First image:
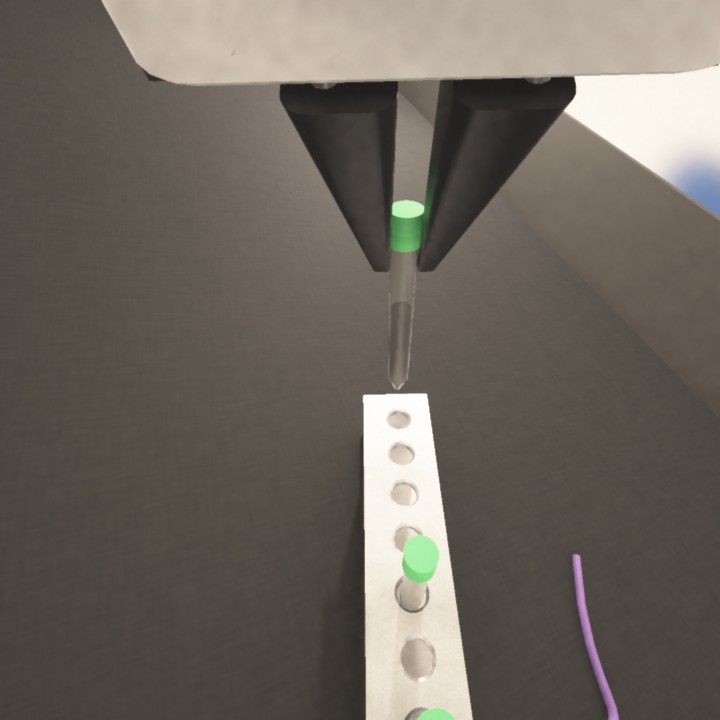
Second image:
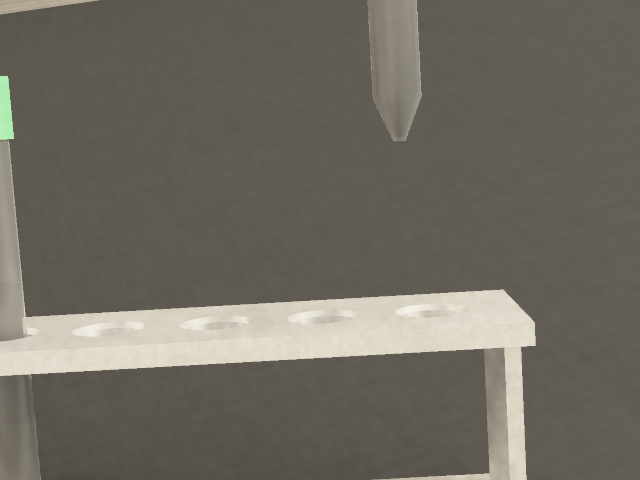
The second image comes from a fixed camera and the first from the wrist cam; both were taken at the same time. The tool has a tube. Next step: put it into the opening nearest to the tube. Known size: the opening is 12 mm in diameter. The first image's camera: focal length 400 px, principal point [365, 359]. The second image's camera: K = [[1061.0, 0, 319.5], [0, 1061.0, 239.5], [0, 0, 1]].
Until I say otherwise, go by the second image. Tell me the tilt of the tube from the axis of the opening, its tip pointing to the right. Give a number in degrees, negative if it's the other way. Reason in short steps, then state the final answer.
Tip at [399, 141]
20 mm back along its center line: [393, 35]
If it were straight, that would be at [393, 35]
The difference has a component of 0.0 px to the left
At about 5.31 px/mm, that's 0.0 / 5.31 = 0.0 mm
Its tail end leans asin(0.0 / 20) = 0° that way
Answer: 0
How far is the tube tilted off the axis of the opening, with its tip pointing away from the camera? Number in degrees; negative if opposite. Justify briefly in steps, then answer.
If it were straight, the tube would be seen about 89° from end-on
It's seen about 89° from end-on
Its tail end leans 89 - 89 = 0°
Answer: 0
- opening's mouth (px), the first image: [398, 418]
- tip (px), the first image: [397, 387]
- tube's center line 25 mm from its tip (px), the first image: [399, 351]
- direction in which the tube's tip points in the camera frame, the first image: [0.03, 0.68, 0.74]
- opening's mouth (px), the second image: [431, 310]
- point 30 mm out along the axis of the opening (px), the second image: [424, 154]
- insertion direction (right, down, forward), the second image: [0.06, 0.99, 0.11]
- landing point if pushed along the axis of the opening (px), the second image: [408, 309]
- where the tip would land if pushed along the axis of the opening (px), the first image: [395, 425]
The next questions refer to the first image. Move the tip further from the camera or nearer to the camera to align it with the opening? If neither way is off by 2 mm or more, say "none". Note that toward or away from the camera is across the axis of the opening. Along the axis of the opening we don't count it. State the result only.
further
